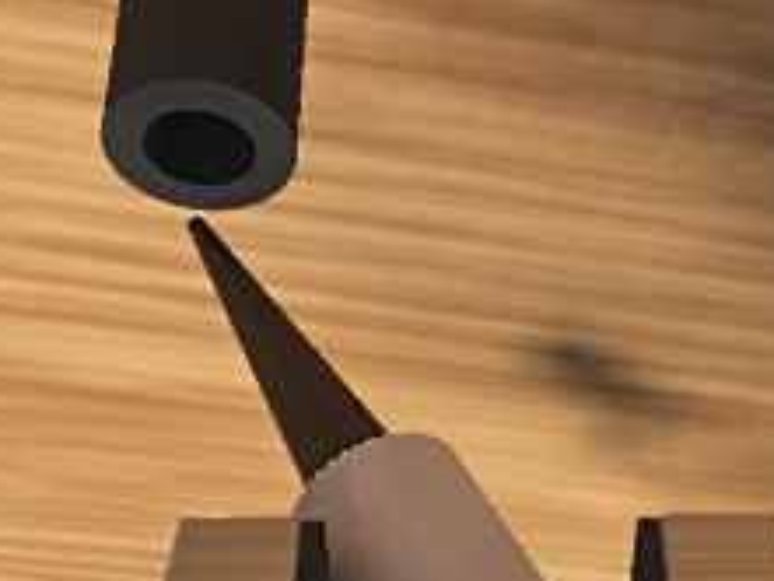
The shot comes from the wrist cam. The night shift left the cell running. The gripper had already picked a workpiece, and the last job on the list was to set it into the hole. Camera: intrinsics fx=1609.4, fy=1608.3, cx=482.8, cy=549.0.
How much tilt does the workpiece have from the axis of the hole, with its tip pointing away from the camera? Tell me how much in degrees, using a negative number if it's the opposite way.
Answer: 18.0
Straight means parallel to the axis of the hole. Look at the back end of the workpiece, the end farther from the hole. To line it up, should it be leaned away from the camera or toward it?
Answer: Away
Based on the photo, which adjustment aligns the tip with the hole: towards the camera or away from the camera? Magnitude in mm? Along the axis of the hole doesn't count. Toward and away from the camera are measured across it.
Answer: 0 mm
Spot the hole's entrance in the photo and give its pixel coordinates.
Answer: [199, 149]
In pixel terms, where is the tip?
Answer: [195, 223]
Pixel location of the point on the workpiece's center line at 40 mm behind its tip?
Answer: [377, 508]
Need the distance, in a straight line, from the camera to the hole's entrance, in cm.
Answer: 16.4 cm
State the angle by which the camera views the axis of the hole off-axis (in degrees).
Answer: 49.8°
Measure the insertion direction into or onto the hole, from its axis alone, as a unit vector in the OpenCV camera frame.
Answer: [0.00, -0.89, 0.45]
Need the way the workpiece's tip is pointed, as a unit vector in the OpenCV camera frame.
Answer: [-0.47, -0.69, 0.55]
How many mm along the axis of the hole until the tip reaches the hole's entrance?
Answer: 9 mm
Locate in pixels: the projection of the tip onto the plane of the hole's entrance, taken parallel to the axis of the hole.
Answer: [203, 148]
